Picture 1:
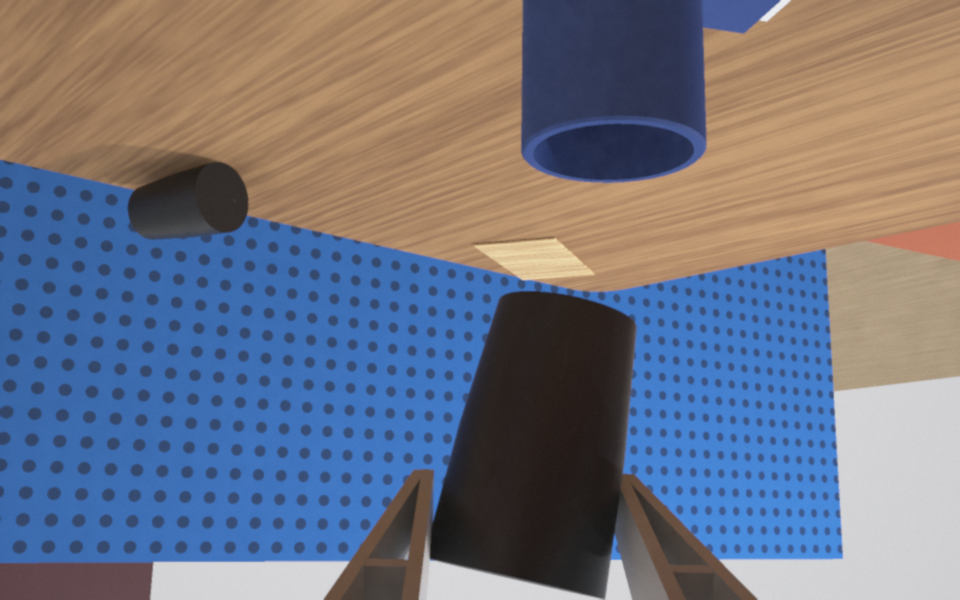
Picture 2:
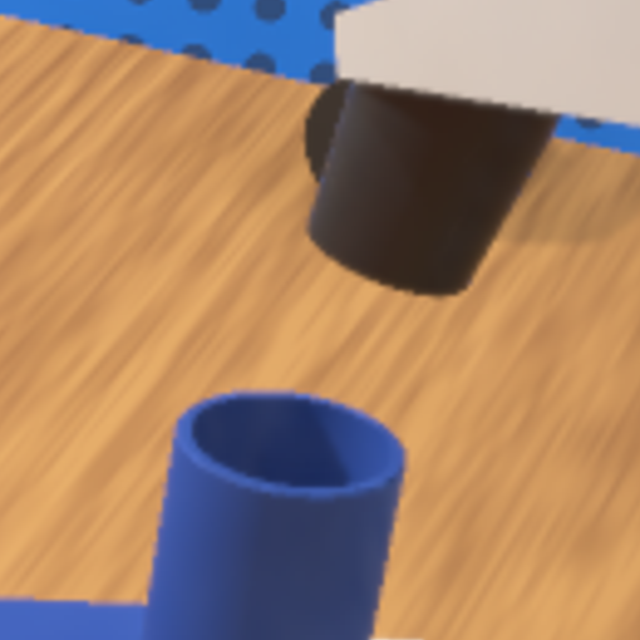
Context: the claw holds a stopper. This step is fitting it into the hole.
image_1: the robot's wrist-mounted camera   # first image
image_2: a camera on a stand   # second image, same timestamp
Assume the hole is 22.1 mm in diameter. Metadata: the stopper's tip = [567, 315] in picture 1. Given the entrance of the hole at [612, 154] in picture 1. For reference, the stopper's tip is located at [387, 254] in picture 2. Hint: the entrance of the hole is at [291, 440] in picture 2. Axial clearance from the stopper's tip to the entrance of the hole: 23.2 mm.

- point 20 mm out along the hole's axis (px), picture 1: [614, 295]
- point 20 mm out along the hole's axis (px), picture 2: [320, 277]
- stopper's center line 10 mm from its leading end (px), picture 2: [423, 172]
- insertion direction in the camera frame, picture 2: [-0.04, 0.85, 0.52]
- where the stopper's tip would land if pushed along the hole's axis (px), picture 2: [351, 444]
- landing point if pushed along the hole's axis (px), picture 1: [567, 148]
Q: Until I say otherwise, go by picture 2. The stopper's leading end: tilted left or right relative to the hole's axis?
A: left
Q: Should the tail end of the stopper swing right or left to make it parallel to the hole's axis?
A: left
